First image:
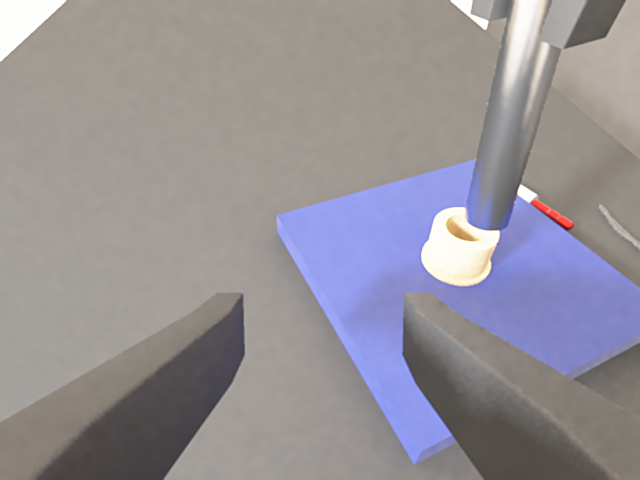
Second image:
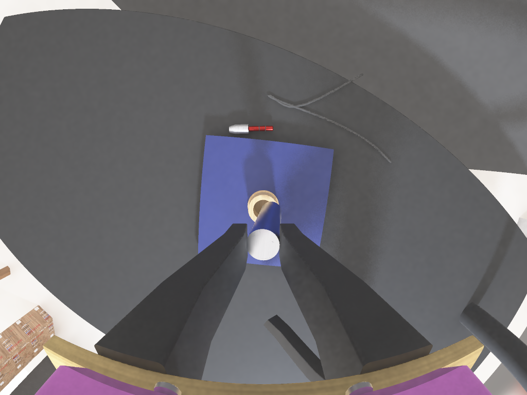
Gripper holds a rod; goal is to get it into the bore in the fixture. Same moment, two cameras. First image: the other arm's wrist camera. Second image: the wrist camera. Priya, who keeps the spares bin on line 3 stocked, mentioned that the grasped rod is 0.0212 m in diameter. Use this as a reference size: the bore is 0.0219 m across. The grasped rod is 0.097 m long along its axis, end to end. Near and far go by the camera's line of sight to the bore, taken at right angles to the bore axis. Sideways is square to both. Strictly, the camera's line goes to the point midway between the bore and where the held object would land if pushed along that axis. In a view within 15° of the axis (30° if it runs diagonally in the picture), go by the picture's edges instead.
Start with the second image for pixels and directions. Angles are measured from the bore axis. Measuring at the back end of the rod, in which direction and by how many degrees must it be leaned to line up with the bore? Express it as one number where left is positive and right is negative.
-5.1°
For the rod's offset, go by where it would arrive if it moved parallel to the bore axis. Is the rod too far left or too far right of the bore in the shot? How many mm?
Right, 8 mm
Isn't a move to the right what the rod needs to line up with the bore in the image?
No
